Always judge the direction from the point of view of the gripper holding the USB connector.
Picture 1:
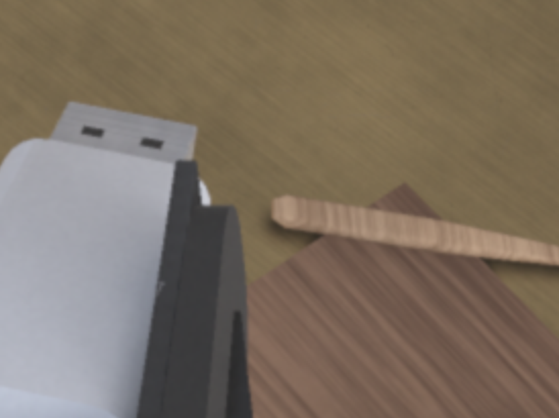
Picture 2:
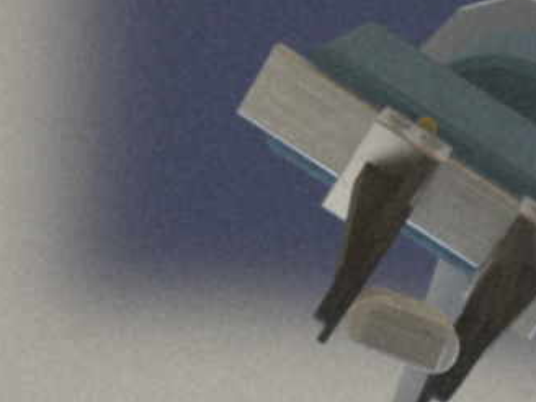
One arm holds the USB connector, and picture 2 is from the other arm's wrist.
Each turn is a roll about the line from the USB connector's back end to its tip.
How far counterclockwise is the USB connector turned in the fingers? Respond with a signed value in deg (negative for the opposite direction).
-13
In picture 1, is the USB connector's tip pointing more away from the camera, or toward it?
Away
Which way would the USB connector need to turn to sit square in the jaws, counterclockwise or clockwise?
Counterclockwise
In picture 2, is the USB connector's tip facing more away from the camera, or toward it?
Toward
